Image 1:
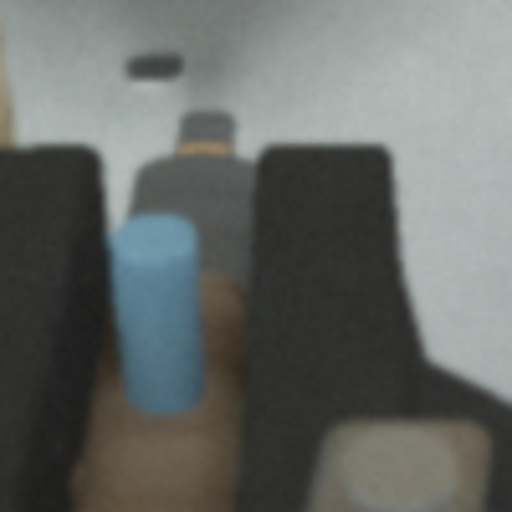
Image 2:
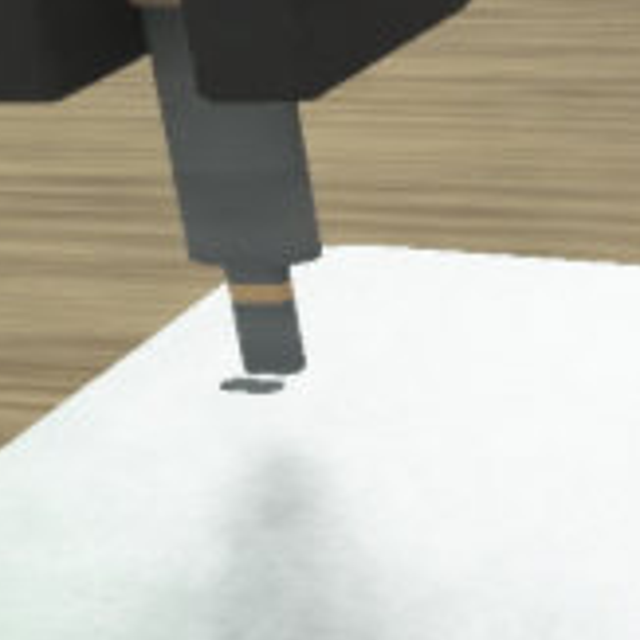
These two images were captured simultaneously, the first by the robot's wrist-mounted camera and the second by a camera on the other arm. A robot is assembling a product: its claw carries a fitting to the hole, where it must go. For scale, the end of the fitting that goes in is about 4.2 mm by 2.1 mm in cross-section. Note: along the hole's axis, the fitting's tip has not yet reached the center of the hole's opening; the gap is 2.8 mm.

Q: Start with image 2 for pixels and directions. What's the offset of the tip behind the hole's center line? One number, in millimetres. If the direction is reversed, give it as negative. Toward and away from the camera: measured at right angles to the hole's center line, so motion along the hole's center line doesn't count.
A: -5
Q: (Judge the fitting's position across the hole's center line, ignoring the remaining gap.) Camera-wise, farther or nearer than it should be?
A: Nearer
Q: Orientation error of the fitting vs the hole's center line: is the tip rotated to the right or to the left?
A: Right
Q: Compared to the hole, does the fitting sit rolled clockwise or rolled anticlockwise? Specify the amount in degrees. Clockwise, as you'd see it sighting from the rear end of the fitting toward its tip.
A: Clockwise, 2°
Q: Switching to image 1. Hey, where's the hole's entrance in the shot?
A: (154, 68)
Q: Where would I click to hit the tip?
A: (208, 122)
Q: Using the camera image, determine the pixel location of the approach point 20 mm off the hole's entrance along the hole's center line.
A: (144, 222)
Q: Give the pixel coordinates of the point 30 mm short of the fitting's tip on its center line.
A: (175, 397)
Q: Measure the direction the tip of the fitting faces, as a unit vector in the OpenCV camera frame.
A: [0.03, -0.58, 0.82]
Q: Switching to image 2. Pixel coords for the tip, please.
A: (275, 369)
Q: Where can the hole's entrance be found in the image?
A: (252, 385)
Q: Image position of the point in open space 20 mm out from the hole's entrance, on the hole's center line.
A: (212, 78)
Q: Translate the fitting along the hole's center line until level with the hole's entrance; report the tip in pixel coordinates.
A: (280, 410)
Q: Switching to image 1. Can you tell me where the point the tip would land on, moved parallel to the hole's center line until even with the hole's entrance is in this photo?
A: (208, 104)
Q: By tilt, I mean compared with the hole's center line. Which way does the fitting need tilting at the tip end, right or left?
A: Left
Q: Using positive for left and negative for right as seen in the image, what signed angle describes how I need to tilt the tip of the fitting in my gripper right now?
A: 4°
